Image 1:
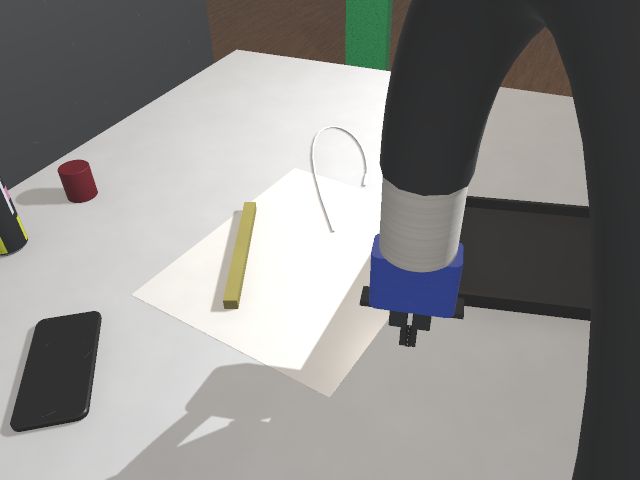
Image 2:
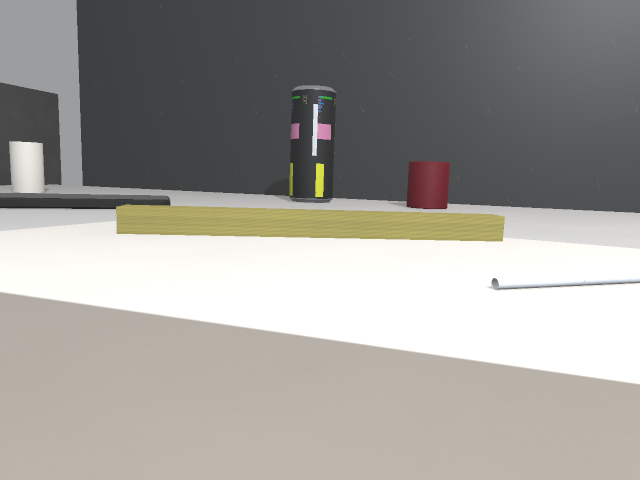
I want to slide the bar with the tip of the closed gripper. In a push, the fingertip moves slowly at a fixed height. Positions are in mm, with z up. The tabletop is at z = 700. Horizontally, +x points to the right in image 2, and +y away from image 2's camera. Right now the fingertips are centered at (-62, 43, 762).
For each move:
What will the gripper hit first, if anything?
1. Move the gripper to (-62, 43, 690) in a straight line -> The table
